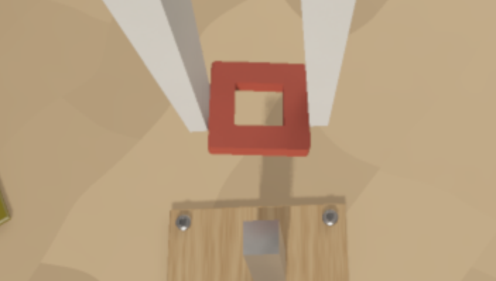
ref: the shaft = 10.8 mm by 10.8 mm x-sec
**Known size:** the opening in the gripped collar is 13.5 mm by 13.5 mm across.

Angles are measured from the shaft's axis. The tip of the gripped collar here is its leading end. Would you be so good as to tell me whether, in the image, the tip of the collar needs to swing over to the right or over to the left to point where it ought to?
It needs to swing 9° over to the right.
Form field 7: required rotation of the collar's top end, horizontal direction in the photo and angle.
Left, 9°
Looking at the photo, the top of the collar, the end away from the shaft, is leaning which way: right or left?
right
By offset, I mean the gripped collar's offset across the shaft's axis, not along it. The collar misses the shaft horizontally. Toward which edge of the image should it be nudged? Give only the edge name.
left
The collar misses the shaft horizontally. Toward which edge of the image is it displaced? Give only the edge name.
right
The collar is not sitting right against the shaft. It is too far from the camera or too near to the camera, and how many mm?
Too far from the camera, by 27.9 mm.
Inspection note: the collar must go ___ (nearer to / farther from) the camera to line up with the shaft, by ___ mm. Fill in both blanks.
Nearer to, 27.9 mm
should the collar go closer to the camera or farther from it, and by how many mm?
closer to the camera, 27.9 mm
